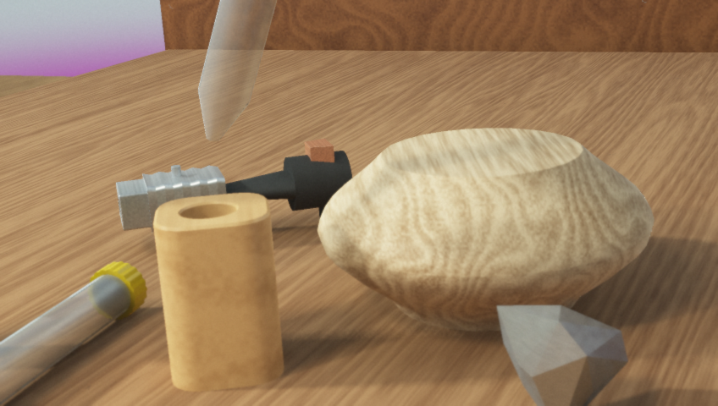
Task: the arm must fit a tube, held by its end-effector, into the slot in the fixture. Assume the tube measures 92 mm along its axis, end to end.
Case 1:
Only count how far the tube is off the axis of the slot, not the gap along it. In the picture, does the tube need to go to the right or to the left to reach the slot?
It needs to go to the left.
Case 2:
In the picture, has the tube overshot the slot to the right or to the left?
It has overshot to the right.
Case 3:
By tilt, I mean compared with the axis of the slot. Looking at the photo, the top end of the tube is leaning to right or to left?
right
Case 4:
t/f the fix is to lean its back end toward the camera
false
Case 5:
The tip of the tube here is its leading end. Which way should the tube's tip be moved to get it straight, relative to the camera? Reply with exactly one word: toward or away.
toward
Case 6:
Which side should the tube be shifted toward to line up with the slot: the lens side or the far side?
the far side
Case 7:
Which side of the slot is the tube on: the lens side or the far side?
the lens side
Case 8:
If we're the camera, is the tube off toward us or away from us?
toward us
